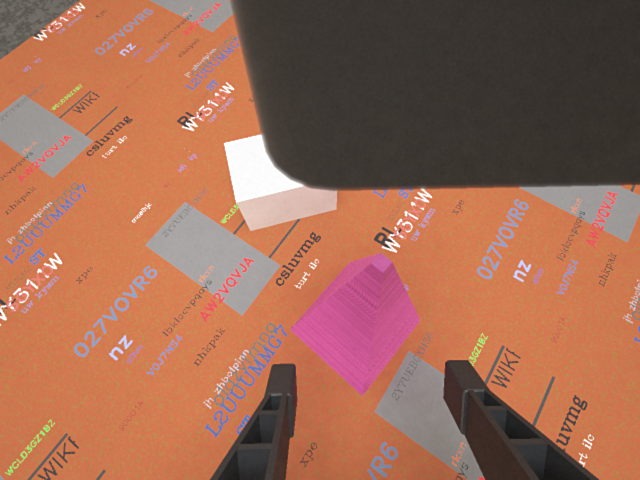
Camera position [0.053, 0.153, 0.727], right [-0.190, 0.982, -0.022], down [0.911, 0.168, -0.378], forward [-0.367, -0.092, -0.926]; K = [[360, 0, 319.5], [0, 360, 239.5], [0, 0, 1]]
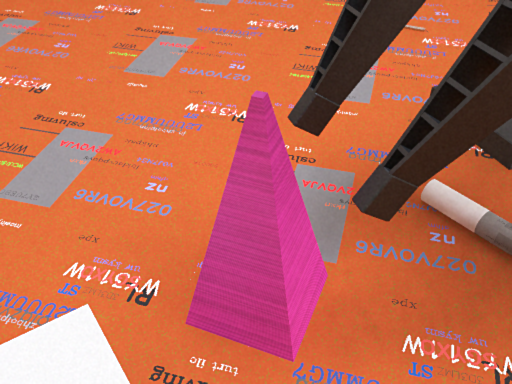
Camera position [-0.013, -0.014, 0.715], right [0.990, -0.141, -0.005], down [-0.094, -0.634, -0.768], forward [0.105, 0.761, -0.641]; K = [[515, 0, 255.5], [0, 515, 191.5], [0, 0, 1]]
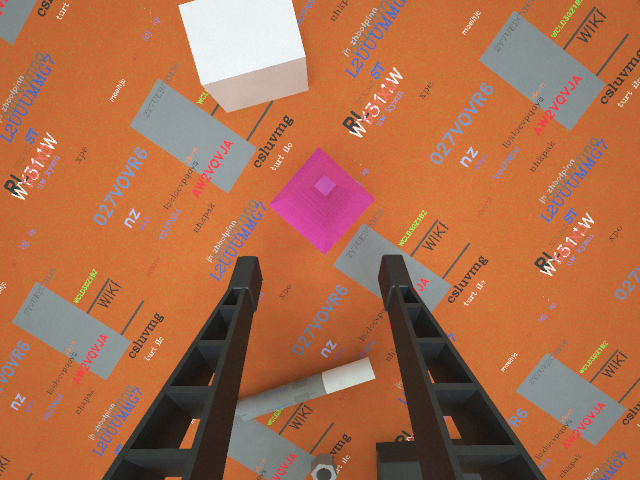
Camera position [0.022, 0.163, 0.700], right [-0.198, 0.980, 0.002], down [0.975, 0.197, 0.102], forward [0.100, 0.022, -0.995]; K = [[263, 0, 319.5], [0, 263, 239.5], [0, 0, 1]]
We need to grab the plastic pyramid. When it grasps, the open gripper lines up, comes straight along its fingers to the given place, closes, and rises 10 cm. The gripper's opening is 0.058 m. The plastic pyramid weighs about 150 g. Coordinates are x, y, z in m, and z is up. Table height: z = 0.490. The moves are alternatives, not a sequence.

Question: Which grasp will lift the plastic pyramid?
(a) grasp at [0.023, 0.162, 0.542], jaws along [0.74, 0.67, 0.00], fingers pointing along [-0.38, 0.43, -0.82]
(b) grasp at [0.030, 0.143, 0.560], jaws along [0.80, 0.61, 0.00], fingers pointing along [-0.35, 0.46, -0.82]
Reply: (a)

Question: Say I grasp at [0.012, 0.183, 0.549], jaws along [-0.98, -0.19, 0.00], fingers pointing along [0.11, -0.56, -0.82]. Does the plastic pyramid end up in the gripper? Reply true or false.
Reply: false

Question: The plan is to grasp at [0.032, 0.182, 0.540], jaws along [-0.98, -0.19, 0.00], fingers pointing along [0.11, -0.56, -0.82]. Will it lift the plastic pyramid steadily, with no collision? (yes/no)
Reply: no
